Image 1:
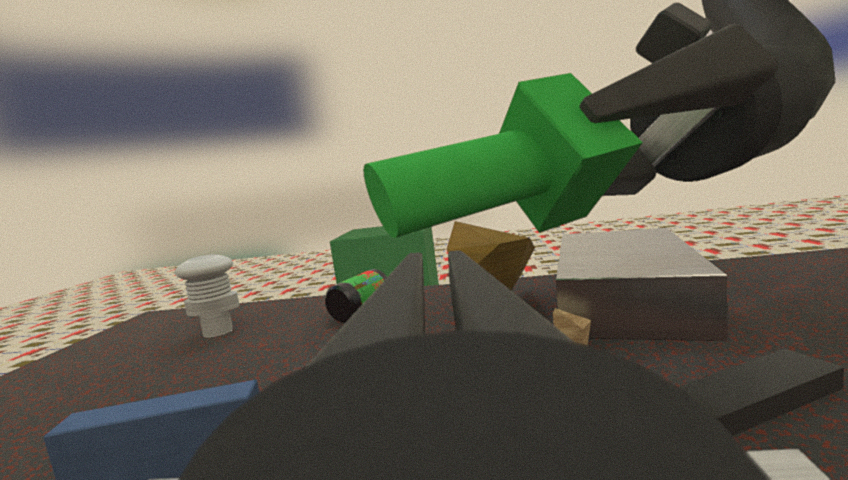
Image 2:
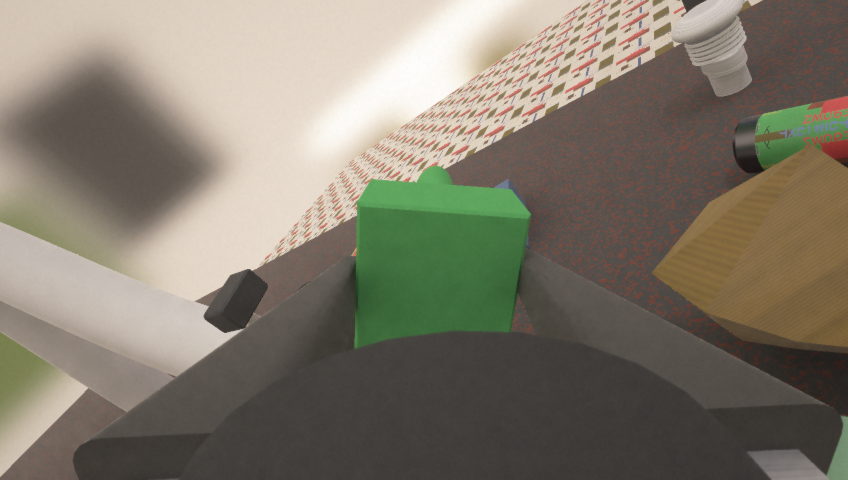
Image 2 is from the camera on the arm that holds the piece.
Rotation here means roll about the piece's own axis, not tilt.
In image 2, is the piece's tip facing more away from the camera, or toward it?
Away
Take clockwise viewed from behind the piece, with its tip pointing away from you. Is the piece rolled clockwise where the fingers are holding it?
Yes
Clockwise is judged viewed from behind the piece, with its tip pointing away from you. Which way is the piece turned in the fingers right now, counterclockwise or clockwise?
Clockwise
